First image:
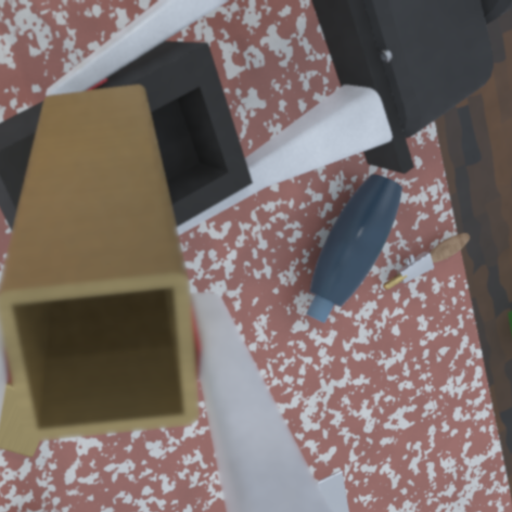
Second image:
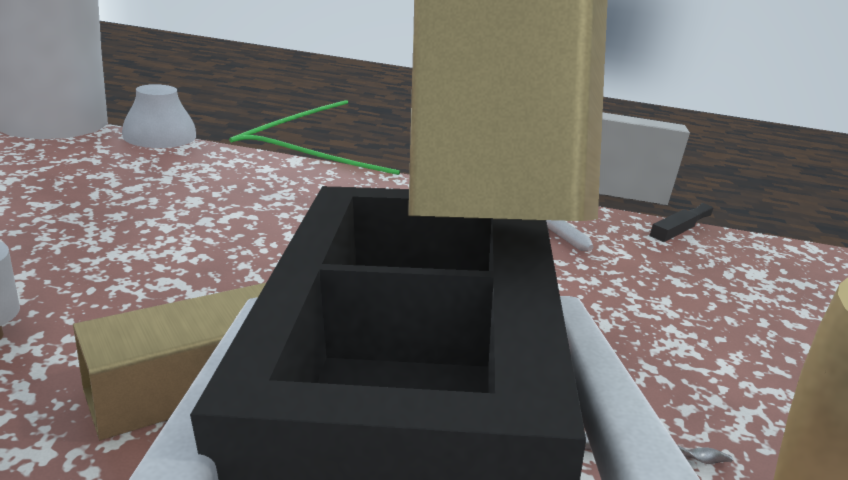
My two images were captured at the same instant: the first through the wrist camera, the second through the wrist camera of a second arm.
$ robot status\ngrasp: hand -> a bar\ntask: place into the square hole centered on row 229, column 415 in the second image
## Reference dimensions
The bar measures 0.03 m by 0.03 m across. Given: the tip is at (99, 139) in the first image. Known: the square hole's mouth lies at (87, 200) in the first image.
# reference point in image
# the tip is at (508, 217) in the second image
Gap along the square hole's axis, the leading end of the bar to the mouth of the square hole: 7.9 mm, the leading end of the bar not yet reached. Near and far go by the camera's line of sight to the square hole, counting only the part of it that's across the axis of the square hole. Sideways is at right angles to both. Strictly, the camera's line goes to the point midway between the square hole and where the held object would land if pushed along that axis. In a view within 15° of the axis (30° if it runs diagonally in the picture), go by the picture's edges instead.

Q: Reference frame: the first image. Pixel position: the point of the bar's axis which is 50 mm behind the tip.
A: (100, 205)
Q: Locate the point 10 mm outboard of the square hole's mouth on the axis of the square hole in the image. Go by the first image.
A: (98, 207)
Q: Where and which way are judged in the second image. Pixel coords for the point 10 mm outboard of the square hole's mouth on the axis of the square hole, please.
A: (414, 184)
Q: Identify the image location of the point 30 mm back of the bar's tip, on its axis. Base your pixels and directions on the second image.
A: (514, 53)
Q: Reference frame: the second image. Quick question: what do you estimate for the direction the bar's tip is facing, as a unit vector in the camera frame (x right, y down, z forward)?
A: [-0.03, 1.00, 0.06]
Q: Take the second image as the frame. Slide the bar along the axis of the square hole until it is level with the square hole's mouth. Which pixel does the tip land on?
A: (506, 254)
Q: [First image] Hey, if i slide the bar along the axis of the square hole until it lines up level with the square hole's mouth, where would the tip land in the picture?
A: (90, 135)
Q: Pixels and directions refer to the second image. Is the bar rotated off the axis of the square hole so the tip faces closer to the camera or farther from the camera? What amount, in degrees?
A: closer, 24.0 degrees
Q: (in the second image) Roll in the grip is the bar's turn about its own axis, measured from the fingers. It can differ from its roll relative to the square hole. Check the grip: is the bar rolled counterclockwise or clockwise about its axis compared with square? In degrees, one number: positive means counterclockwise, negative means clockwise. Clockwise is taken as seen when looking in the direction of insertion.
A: 6.2
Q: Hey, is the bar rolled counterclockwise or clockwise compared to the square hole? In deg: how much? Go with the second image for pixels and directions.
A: clockwise, 14.7 degrees
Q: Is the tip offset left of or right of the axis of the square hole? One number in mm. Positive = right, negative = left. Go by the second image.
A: 18.2
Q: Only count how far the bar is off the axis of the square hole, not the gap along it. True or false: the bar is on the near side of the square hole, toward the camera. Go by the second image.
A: True
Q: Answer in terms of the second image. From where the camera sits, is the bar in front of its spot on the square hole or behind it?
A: in front
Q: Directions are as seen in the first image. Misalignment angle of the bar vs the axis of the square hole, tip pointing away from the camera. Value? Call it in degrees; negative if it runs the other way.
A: 15.2
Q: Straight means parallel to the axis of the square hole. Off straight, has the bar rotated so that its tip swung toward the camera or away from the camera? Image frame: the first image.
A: Away from the camera
